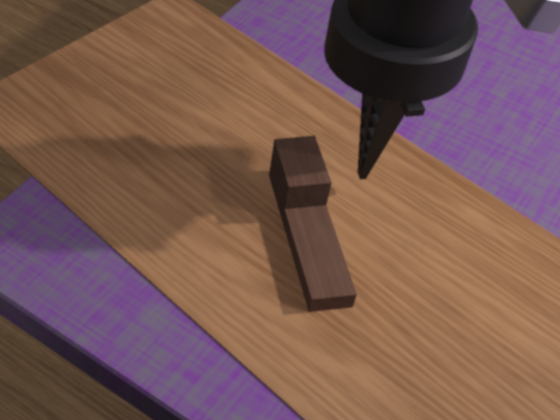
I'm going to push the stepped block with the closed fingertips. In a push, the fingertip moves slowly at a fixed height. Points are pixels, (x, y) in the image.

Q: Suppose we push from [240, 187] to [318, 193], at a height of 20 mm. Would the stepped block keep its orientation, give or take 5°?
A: No.
